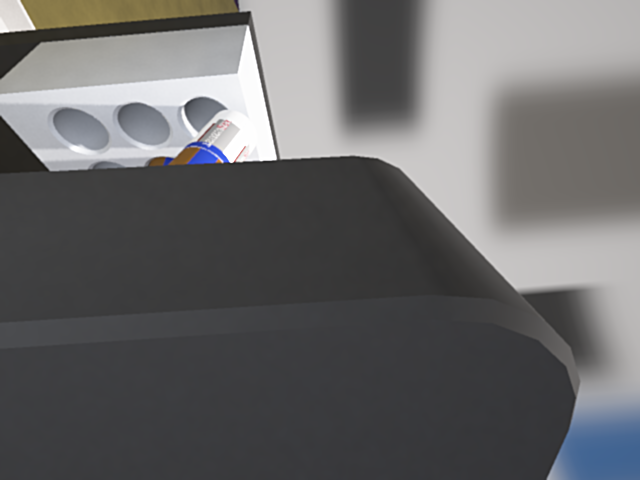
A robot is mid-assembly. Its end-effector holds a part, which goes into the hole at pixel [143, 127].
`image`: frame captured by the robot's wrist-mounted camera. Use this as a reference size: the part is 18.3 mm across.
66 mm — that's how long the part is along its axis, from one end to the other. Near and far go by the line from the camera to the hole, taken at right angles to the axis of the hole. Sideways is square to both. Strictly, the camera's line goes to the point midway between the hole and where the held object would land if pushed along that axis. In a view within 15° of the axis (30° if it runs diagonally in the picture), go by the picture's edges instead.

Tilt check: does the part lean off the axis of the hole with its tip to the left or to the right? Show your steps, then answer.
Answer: Tip at (235, 132)
20 mm back along its center line: (213, 158)
If it were straight, that would be at (229, 164)
The difference has a component of 16.6 px to the left
At about 2.96 px/mm, that's 16.6 / 2.96 = 5.6 mm
Its tail end leans asin(5.6 / 20) = 16° that way, so its tip points to the right
So: right
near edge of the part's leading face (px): (242, 113)
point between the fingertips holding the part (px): (175, 206)
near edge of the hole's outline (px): (147, 107)
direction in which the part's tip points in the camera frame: [0.20, -0.70, 0.69]
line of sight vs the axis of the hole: 39°
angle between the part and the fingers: 24°
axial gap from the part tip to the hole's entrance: 3.4 mm
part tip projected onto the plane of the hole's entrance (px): (235, 127)
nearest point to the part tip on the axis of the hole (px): (141, 132)
